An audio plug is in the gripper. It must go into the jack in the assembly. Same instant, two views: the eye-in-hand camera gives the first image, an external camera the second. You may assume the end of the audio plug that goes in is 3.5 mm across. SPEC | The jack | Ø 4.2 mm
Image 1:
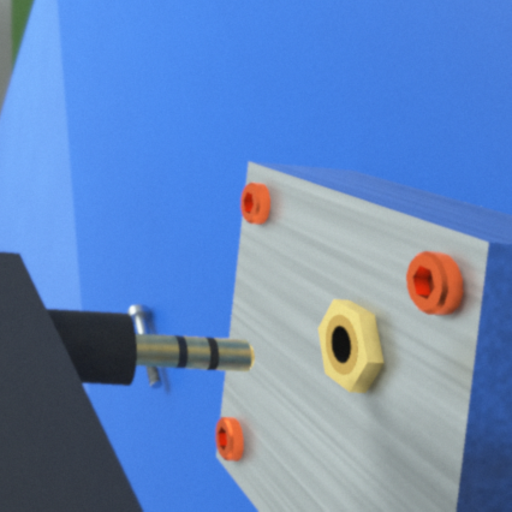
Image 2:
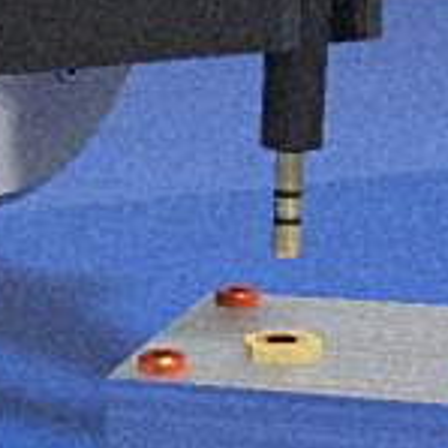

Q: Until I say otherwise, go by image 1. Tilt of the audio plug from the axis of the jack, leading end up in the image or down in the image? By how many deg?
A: Up, 1°
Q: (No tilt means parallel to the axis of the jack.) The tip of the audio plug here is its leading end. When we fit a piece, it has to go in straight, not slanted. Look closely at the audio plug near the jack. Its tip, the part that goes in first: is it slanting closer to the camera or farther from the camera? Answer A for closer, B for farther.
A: A
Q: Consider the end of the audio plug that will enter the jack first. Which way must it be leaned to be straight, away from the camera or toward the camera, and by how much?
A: Away from the camera, 3°
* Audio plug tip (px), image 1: [250, 355]
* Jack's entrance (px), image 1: [341, 344]
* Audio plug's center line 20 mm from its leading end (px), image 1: [75, 346]
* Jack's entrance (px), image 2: [281, 339]
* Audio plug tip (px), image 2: [285, 255]
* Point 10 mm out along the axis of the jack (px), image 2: [281, 263]
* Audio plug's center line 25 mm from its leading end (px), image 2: [295, 59]
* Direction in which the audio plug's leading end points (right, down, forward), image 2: [0.00, 0.97, 0.24]
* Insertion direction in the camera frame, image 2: [0.04, 0.97, 0.25]
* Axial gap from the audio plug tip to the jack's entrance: 11 mm
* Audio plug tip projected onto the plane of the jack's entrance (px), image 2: [284, 335]
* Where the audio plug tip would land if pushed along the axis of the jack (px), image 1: [339, 362]
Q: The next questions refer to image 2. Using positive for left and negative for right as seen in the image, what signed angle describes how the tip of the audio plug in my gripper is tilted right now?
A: 3°
